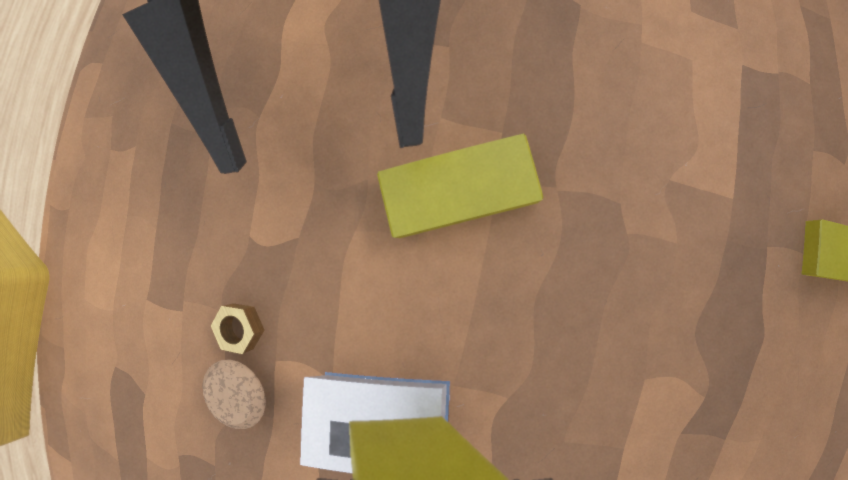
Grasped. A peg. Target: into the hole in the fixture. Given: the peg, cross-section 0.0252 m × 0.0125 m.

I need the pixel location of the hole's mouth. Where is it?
[364, 442]
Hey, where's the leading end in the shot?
[396, 439]
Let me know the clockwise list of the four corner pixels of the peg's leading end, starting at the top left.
[352, 422], [438, 418], [439, 454], [353, 460]
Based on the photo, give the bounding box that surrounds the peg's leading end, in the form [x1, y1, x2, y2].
[352, 418, 439, 460]
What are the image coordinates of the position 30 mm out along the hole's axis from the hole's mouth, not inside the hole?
[338, 461]
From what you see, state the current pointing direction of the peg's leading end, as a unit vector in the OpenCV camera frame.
[-0.21, 0.15, 0.97]
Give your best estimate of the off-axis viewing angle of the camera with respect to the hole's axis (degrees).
18
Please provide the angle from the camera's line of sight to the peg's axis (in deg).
20
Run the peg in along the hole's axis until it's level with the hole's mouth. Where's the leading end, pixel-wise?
[412, 422]
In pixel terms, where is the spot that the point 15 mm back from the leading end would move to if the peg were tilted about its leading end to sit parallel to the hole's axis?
[385, 451]
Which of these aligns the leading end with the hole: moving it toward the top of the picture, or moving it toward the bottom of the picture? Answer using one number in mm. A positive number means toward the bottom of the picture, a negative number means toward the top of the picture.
7.8
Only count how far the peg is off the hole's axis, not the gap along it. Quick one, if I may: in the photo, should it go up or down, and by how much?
Down, 7.8 mm
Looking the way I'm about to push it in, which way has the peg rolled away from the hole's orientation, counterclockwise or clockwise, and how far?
Counterclockwise, 4°.
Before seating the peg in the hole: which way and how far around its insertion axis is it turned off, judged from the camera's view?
counterclockwise 4°
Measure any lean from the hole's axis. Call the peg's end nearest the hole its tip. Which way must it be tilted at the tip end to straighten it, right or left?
right
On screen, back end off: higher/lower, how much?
Lower, 7°
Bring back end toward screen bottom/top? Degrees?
Toward screen top, 7°
